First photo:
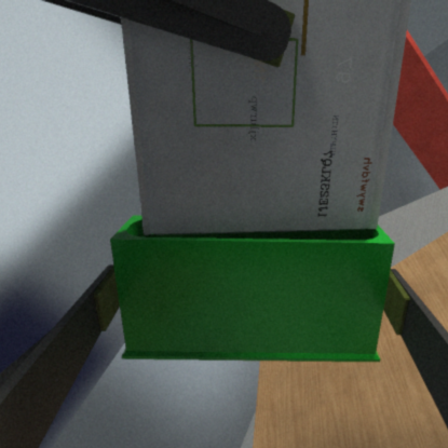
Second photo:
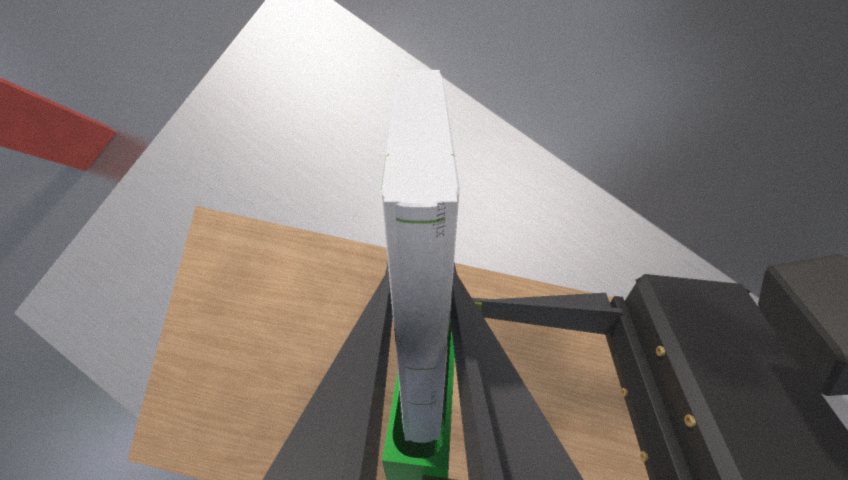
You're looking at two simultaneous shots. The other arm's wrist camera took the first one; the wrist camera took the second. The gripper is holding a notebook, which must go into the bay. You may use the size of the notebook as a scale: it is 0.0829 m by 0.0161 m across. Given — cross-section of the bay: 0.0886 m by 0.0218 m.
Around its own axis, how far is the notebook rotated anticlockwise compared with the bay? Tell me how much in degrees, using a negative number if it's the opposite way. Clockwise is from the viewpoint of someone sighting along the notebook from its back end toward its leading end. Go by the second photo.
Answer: 7

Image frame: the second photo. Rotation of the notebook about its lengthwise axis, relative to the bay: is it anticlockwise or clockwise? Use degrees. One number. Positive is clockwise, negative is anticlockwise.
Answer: -7

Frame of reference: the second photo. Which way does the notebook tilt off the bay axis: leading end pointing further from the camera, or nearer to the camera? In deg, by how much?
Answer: 0°

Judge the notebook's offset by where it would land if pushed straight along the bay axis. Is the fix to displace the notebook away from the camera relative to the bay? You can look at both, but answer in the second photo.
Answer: No

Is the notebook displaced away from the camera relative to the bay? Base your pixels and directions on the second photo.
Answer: Yes

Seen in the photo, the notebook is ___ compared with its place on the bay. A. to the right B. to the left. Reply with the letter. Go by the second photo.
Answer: B

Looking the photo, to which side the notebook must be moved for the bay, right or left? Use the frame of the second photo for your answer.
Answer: Right
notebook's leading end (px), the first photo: (260, 225)
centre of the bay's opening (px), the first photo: (253, 228)
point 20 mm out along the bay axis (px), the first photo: (253, 171)
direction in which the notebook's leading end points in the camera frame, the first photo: [-0.02, 0.91, 0.41]
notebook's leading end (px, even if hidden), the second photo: (421, 352)
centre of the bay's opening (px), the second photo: (427, 358)
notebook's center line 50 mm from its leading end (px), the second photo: (421, 285)
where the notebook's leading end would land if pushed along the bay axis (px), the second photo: (421, 353)
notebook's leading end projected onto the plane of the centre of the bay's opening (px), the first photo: (260, 225)
